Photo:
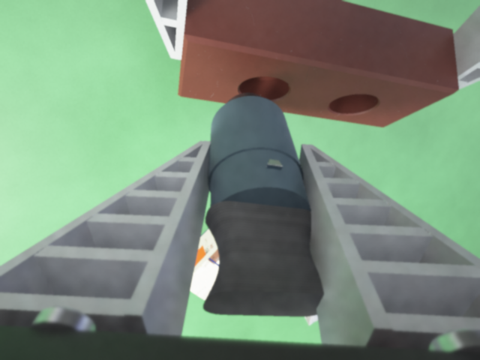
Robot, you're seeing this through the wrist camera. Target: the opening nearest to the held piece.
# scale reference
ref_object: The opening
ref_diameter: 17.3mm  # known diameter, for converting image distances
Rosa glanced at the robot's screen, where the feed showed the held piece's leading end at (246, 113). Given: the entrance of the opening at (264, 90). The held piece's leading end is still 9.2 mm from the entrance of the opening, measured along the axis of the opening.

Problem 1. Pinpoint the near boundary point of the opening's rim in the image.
(265, 77)
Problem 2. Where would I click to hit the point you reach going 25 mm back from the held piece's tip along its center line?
(253, 165)
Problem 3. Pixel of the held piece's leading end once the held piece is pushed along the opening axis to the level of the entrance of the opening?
(247, 88)
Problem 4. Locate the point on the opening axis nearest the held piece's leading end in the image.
(263, 115)
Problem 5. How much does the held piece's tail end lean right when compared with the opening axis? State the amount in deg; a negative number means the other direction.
7
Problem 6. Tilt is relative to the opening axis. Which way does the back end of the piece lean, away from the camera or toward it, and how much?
Toward the camera, 32 degrees.
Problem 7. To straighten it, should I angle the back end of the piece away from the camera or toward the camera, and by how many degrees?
Away from the camera, 32 degrees
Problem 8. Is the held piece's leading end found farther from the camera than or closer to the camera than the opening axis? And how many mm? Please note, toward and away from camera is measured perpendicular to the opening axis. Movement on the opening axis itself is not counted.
1.3 mm closer
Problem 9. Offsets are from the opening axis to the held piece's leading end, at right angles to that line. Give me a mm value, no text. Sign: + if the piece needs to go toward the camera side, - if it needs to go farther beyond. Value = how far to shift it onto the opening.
-1.3
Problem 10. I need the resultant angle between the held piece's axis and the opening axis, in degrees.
33
